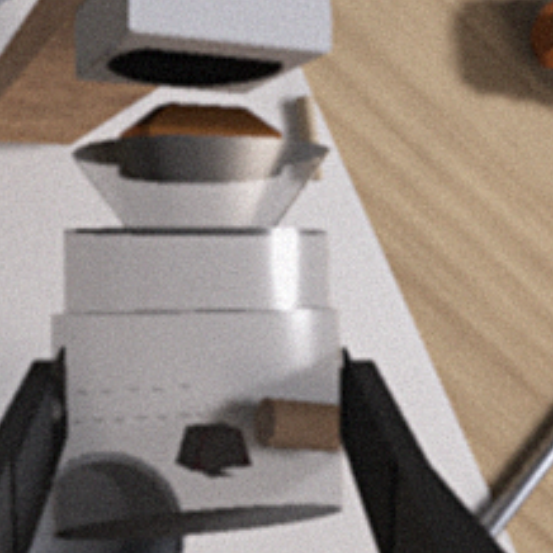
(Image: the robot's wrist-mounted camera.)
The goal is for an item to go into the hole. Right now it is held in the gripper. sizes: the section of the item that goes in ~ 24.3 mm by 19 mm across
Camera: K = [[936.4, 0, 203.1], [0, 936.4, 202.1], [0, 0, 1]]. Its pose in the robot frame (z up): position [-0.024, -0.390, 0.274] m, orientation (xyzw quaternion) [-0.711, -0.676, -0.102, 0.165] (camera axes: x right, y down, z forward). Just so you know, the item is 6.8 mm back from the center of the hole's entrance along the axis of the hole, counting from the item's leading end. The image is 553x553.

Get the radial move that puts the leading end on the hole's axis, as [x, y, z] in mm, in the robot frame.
[0.0, 0.0, -1.9]
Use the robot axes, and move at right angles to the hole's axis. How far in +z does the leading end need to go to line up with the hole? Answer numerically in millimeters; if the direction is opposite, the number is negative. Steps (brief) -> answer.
Move right ≈ -0.7 mm, along [0.06, 0.93, 0.36]
Move away from the camera ≈ 1.8 mm, along [0.03, 0.36, -0.93]
z: -0.7 × 0.36 + 1.8 × -0.93 = -1.9 mm
Answer: -1.9
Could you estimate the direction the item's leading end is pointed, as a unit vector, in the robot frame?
[-1.00, 0.05, 0.00]
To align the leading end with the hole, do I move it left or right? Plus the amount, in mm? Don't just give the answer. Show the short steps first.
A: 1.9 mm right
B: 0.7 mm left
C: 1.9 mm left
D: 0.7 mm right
Leading end at (199, 109), hole at (195, 67)
Gap along the axis ≈ 6.8 mm
Pushed straight in, it lands at (199, 64)
Its miss has a component of 4.4 px right
Scale that way ≈ 6.64 px/mm
Offset = 4.4 / 6.64 = 0.7 mm
Answer: B
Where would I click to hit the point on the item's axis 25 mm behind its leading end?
(201, 277)
